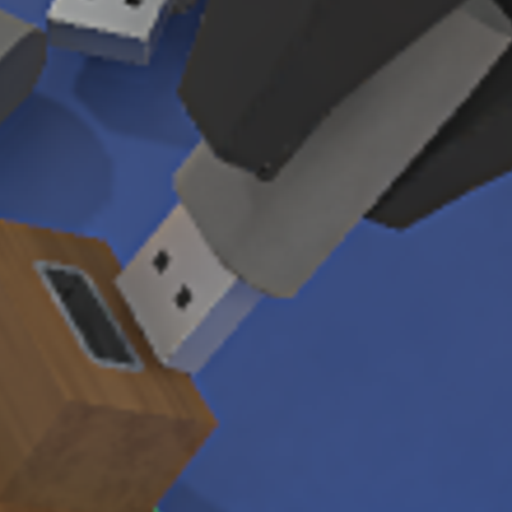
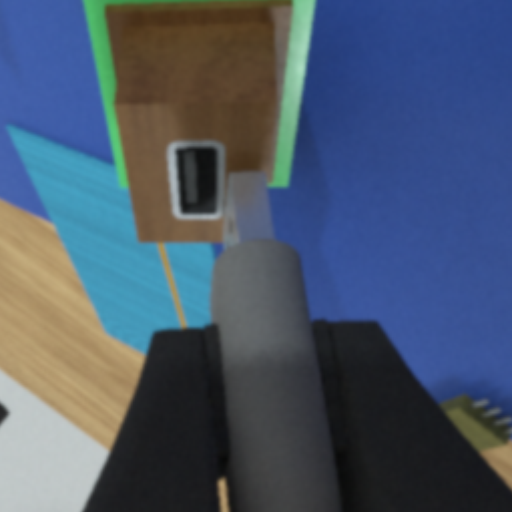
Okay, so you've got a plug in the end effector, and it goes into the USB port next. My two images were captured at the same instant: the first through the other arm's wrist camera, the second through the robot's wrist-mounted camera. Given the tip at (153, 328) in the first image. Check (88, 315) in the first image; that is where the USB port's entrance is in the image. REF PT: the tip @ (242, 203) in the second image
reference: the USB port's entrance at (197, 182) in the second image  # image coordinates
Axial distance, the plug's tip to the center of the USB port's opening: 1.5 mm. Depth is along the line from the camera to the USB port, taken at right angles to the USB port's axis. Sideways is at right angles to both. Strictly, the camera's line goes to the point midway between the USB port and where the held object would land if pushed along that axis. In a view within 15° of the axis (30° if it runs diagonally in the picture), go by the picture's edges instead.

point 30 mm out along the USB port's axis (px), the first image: (262, 71)
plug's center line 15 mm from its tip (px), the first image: (250, 213)
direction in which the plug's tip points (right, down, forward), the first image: [-0.55, 0.73, 0.40]
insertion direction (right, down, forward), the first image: [-0.48, 0.75, 0.46]
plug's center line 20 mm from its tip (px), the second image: (259, 337)
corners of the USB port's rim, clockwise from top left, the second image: (174, 146), (217, 146), (217, 214), (179, 214)
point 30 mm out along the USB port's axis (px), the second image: (188, 396)
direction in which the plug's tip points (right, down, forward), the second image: [-0.04, -0.90, 0.44]
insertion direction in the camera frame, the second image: [0.05, -0.90, 0.43]
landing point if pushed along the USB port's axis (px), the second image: (242, 194)
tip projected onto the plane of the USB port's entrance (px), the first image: (144, 340)

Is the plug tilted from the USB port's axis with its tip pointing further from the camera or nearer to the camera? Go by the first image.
nearer

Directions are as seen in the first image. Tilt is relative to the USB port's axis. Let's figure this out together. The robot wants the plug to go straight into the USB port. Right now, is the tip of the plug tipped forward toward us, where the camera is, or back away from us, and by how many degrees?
Forward toward us, 4.2 degrees.

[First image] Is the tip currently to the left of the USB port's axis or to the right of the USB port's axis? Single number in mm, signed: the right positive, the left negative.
6

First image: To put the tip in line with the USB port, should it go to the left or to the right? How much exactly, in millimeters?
6 mm left

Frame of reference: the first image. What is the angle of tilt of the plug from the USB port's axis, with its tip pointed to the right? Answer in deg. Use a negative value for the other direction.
-3.7

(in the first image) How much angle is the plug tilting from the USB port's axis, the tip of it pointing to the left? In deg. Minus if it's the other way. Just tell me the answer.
3.7

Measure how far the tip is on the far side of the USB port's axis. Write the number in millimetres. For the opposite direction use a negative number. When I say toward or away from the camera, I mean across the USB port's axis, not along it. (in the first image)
3

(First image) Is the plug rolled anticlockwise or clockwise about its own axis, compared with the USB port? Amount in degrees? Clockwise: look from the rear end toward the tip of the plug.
3.3° clockwise

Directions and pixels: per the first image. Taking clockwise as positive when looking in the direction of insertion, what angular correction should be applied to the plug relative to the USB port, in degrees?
-3.3°
